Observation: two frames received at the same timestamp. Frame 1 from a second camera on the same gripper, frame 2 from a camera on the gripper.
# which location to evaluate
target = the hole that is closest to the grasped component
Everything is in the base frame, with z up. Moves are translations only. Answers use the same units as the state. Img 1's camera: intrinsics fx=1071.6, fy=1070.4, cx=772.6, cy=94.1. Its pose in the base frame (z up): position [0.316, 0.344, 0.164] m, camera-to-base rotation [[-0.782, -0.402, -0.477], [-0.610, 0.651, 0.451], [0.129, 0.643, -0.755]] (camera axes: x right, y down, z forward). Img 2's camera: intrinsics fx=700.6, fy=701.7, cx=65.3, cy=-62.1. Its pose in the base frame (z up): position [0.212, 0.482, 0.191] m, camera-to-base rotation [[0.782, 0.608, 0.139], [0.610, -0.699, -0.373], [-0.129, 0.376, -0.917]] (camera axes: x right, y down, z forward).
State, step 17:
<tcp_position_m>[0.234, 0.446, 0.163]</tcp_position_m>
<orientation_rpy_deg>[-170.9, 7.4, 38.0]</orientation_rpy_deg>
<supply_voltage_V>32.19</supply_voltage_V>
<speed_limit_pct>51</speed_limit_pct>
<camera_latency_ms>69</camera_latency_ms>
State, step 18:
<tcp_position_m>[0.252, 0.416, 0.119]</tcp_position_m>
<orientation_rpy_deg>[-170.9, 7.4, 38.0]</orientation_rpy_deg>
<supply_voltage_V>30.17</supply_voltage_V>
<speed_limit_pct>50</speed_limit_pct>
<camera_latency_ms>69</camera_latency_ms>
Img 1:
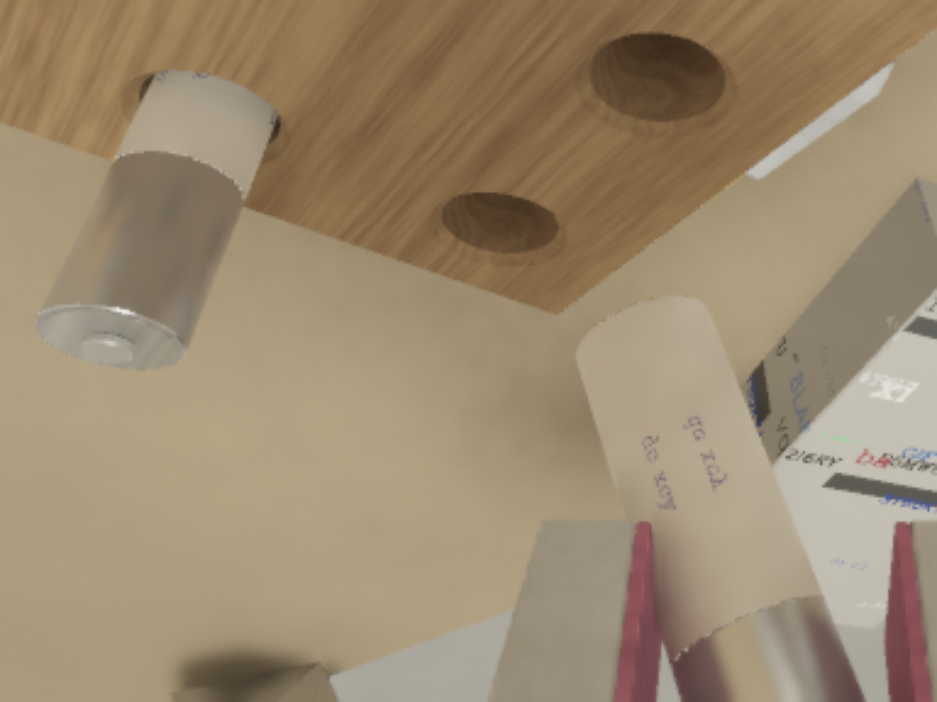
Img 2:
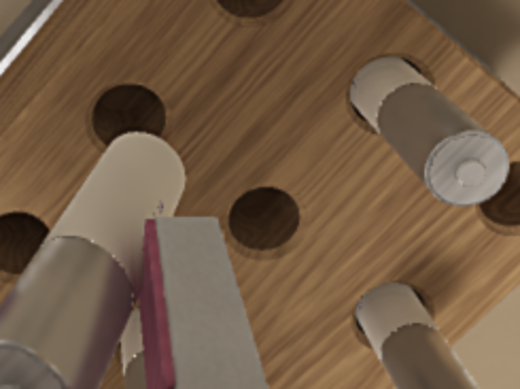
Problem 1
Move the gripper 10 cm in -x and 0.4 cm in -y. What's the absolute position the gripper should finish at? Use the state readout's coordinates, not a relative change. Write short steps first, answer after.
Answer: Now at [0.252, 0.416, 0.119]
Move by [-0.100, -0.004, 0.000]
x: 0.252 - 0.100 = 0.152
y: 0.416 - 0.004 = 0.412
z: 0.119 + 0.000 = 0.119
Answer: [0.152, 0.412, 0.119]
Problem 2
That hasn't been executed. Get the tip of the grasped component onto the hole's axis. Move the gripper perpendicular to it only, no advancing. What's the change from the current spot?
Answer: [0.004, -0.004, 0.001]
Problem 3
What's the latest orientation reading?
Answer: [-170.9, 7.4, 38.0]
